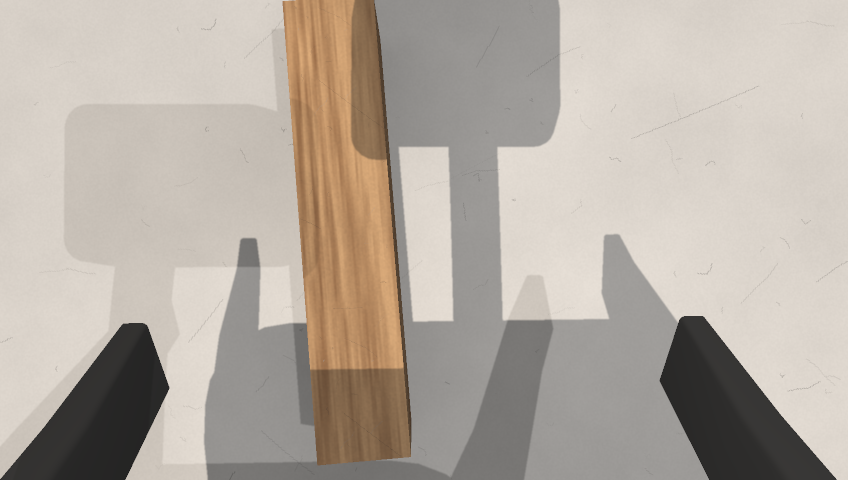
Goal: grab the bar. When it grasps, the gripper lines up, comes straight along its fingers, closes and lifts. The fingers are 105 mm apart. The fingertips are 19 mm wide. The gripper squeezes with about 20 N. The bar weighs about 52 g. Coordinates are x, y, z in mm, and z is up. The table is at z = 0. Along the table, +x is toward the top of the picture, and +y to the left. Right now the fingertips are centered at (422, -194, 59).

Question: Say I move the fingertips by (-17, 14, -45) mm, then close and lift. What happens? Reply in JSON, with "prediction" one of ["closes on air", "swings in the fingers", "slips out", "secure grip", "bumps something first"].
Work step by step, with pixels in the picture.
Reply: Open fingertips: (179, 391) and (548, 385)
Their height above the table: 14 mm
Way in: clear.
The fingers overlap it by 22 mm from their tips.
Width at the pads: 24 mm
Once gripped, the pads press on it head-on.
Weight: about 52 g
Center of mass: (352, 229)
The pads can hold that.
Answer: {"prediction": "secure grip"}
